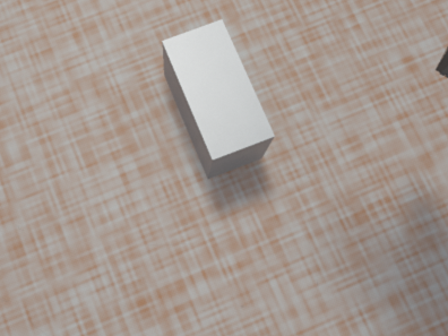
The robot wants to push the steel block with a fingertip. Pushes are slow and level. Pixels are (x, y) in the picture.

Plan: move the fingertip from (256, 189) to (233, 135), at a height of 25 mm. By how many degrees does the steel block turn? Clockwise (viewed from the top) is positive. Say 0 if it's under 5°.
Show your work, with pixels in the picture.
In the picture, it goes mostly up.
The center of mass is at (214, 102). Projected to the push's height, it's at (215, 95).
The push's line passes through the center of mass.
Pushing up, through the center of mass, slides it with almost no turn.
Answer: 0
